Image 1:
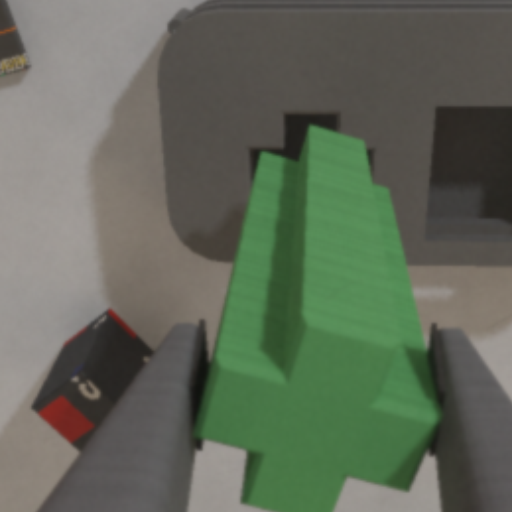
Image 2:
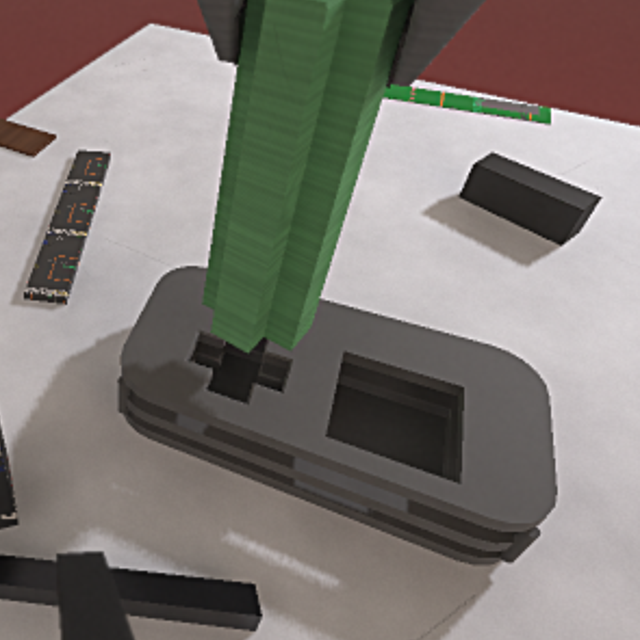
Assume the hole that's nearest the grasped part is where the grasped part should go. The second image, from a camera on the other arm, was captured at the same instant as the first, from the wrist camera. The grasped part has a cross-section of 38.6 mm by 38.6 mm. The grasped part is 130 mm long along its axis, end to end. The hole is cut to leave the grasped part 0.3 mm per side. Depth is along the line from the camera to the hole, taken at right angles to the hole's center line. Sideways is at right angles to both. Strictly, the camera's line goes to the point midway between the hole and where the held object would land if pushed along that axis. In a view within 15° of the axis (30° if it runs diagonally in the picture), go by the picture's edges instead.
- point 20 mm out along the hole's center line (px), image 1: [308, 197]

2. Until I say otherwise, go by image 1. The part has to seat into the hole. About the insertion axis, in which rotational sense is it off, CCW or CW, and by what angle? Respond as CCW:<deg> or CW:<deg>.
CW:16

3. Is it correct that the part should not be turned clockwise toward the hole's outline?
Yes

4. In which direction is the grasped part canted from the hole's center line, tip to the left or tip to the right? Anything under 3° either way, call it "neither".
neither
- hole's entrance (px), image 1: [309, 175]

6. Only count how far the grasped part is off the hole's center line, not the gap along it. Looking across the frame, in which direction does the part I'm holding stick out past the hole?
To the right.

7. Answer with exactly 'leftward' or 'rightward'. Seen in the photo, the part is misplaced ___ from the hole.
rightward
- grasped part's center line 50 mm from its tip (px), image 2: [277, 217]
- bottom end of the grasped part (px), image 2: [254, 317]
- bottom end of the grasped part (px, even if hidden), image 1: [317, 194]
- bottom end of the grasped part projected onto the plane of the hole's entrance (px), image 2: [246, 357]

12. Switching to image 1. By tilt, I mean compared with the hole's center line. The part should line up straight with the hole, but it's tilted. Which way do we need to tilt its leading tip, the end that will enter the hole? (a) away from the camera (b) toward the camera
b

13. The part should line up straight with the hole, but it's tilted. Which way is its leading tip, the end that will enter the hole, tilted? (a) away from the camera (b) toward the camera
a
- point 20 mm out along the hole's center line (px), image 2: [244, 328]
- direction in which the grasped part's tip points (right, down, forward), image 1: [0.04, -0.47, 0.88]
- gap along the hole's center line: 25.4 mm

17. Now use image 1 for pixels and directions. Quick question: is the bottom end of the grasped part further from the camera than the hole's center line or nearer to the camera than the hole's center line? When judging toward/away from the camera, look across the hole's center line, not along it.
nearer
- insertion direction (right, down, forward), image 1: [0.05, -0.51, 0.86]

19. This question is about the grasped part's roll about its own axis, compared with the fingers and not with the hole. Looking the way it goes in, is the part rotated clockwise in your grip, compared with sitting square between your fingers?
Yes

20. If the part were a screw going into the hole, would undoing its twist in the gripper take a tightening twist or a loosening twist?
It would take a loosening twist of 16 degrees.
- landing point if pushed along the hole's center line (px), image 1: [317, 167]
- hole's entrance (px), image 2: [238, 359]
